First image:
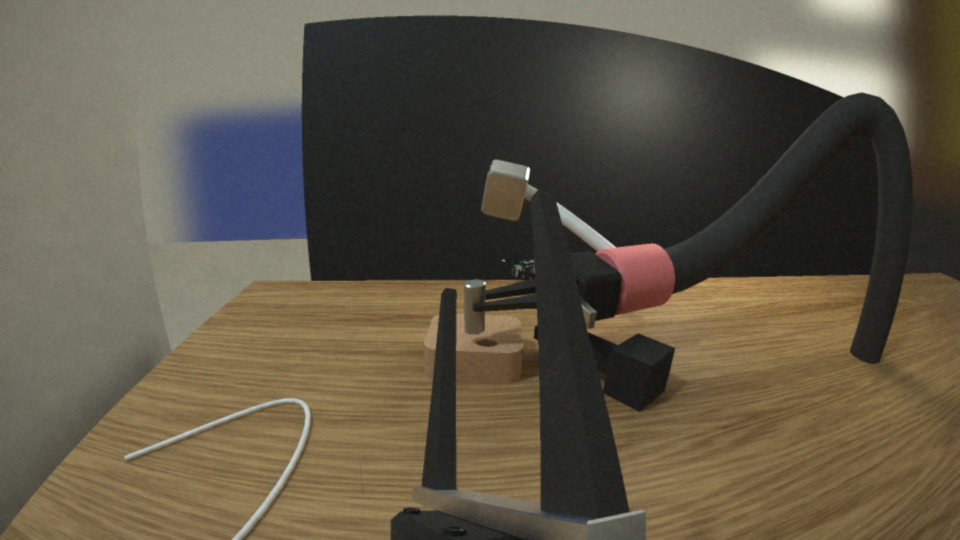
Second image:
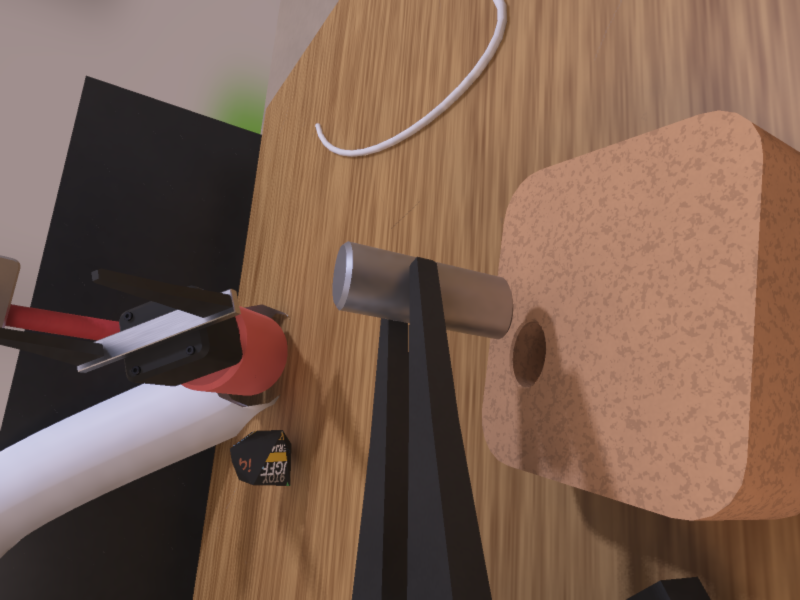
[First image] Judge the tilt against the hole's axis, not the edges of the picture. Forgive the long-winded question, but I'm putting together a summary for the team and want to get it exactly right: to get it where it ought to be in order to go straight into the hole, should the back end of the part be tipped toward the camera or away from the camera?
Away
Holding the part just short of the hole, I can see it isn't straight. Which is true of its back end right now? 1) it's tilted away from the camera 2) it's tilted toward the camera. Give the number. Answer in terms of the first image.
2
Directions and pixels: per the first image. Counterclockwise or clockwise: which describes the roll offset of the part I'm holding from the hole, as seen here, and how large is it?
Counterclockwise, 20°.
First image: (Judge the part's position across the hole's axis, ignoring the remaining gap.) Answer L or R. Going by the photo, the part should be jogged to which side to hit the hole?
R
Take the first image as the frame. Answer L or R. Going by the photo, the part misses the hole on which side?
L
